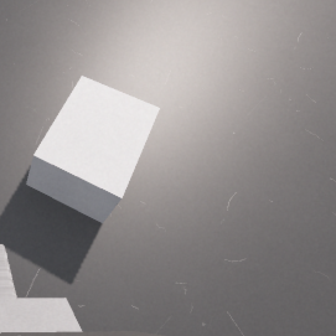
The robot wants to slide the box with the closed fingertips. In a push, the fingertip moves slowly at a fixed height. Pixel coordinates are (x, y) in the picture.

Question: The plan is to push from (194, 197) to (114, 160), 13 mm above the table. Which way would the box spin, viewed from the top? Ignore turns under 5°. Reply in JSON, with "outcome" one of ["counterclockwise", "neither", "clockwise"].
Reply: {"outcome": "neither"}
